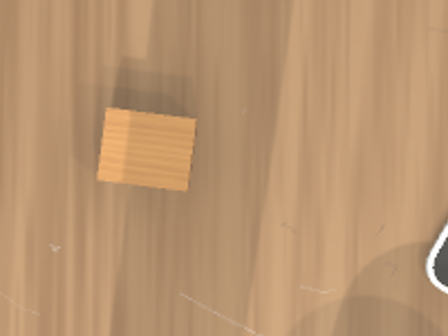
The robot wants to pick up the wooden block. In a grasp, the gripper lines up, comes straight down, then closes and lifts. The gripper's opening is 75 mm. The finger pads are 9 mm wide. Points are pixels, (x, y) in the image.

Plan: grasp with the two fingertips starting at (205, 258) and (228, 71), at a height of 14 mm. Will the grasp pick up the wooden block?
No.
